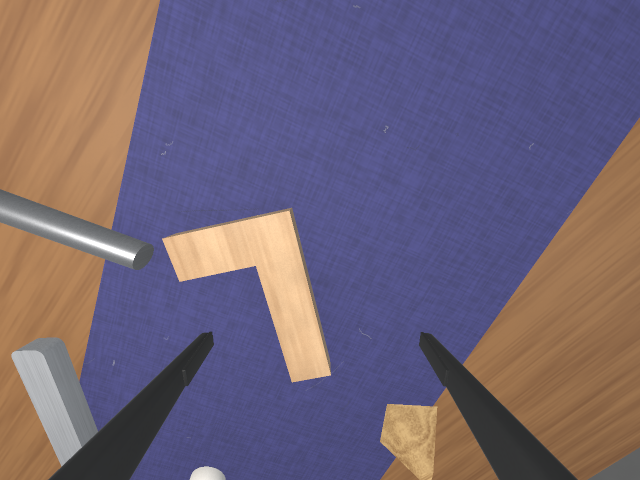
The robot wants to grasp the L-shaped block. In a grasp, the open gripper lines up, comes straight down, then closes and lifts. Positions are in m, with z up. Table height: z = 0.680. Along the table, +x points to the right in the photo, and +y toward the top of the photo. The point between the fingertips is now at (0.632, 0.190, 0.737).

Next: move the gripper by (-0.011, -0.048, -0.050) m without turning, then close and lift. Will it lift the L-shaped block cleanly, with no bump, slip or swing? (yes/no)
yes

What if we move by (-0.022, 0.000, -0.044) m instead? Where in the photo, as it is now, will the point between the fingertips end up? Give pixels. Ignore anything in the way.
(283, 293)

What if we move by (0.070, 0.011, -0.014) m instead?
(451, 301)

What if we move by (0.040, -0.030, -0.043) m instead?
(376, 333)

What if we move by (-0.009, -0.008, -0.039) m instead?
(302, 307)

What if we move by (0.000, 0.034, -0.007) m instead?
(316, 264)

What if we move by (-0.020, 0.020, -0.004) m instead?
(274, 296)

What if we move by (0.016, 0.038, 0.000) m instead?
(353, 262)

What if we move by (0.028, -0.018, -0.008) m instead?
(370, 356)
